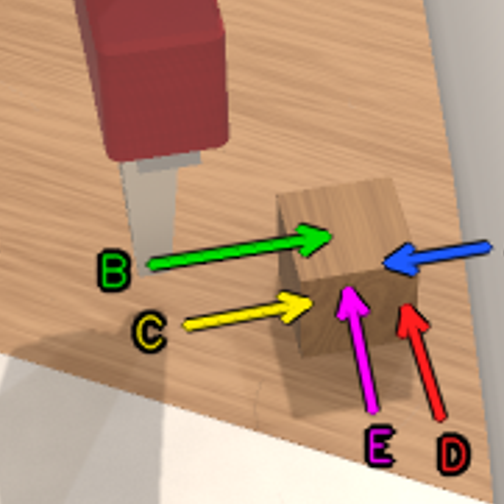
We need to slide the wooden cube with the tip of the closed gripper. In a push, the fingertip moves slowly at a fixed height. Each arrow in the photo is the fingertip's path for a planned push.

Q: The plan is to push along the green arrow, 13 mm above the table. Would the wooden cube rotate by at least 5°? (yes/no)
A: yes
